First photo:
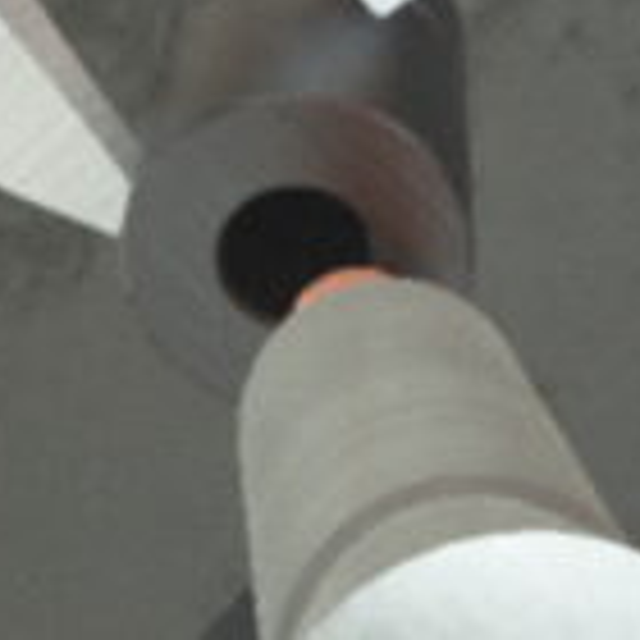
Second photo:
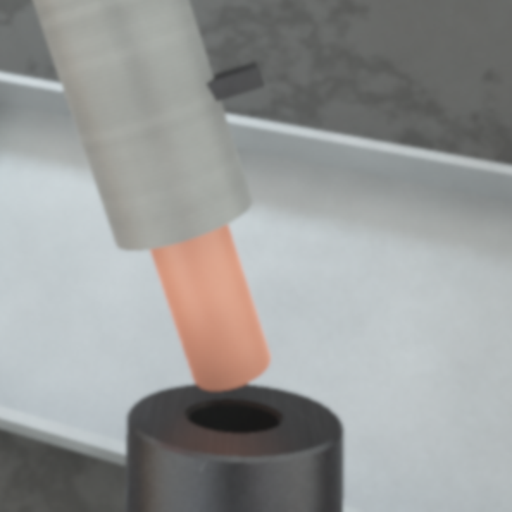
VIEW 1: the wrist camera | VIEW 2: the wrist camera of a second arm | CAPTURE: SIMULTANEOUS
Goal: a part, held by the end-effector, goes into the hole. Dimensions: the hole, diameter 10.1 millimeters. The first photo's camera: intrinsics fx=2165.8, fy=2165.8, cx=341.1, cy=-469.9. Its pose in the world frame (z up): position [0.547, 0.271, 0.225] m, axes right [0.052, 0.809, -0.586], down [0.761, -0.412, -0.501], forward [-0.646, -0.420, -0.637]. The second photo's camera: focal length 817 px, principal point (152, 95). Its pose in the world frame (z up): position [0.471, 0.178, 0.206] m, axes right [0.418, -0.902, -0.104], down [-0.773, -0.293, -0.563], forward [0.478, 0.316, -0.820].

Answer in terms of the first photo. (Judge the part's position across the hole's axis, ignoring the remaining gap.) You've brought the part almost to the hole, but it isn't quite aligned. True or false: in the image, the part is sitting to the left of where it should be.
False

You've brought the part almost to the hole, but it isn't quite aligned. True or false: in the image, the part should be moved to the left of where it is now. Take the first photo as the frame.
True

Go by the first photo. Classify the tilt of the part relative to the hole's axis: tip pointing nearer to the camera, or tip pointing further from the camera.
Further

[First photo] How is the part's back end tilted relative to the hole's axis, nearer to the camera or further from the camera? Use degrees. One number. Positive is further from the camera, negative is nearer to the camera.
-20

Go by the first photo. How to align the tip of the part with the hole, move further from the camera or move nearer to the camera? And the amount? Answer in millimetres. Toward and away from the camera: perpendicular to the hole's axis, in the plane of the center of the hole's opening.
3.8 mm nearer

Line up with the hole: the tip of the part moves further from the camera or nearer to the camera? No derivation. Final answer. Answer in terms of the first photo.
Nearer

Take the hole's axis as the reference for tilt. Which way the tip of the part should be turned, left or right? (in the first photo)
It should be turned to the right.
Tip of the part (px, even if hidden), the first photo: (356, 343)
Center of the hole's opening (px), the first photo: (296, 259)
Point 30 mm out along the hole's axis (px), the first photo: (267, 568)
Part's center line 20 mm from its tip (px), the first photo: (387, 434)
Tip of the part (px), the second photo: (232, 369)
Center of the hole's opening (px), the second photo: (233, 415)
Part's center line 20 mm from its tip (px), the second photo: (181, 213)
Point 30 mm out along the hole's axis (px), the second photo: (236, 146)
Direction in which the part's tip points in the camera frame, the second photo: [0.31, 0.95, 0.09]
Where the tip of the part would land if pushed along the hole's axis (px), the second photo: (232, 398)
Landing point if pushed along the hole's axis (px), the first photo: (357, 314)

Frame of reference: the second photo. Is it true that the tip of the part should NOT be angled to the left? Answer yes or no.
no

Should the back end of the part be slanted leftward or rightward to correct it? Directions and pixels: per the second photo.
It should be slanted rightward.
